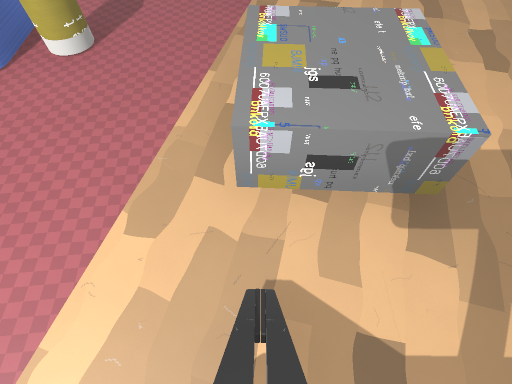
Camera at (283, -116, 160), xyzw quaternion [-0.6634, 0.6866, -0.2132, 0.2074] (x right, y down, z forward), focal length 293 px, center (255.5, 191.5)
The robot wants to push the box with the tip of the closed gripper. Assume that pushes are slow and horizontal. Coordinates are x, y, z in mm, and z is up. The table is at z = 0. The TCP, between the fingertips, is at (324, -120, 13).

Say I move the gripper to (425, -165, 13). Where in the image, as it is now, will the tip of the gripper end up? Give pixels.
(318, 141)

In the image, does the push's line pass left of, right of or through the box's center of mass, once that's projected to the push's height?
Through it

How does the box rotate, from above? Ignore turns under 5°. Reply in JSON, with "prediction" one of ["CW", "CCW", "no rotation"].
{"prediction": "no rotation"}
